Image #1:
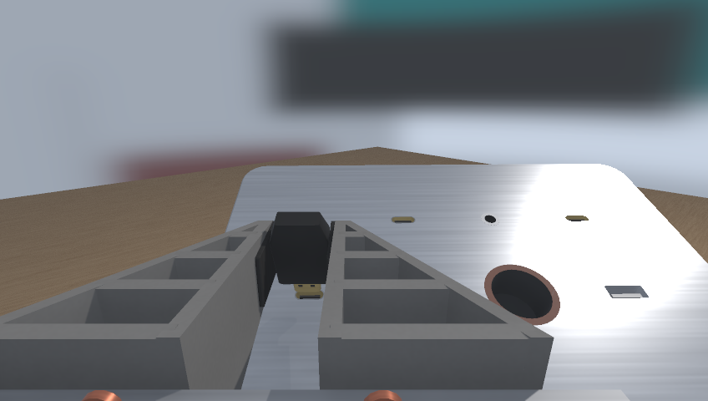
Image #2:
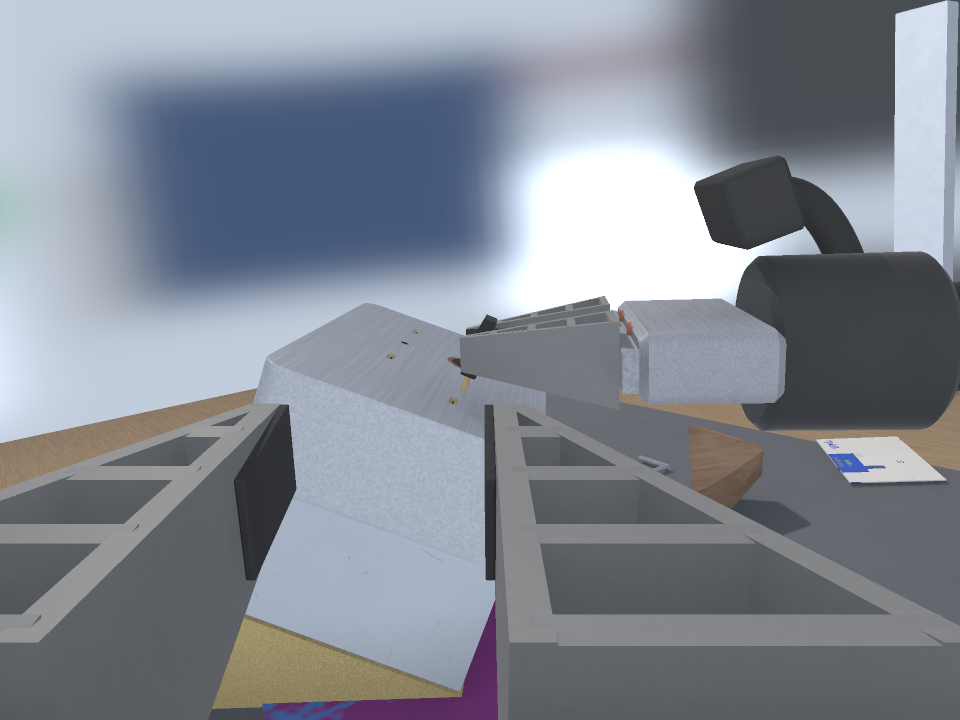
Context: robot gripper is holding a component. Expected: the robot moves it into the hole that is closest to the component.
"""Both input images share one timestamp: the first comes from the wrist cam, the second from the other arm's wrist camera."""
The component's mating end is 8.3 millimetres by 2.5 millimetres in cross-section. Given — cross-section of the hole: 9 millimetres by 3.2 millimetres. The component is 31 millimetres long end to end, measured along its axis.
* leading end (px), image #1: [307, 288]
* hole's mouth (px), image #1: [309, 294]
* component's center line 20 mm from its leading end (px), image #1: [301, 247]
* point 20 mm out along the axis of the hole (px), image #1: [304, 253]
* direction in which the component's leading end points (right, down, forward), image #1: [0.00, 0.73, 0.68]
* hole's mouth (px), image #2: [453, 400]
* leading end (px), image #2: [463, 388]
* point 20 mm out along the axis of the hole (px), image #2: [468, 356]
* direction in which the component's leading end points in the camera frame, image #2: [-0.36, 0.91, 0.22]
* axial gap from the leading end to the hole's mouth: 6 mm
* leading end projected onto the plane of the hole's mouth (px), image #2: [458, 402]
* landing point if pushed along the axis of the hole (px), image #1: [309, 300]
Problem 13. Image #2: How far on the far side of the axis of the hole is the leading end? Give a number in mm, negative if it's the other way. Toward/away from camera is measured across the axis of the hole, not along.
0
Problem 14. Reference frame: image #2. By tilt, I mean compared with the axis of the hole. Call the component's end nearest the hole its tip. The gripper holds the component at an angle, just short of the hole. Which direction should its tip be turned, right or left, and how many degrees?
Right, 2 degrees
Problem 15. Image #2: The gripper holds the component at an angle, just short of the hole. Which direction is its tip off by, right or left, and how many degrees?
Left, 2 degrees
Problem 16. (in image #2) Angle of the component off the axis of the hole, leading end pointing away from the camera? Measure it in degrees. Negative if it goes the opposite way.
0
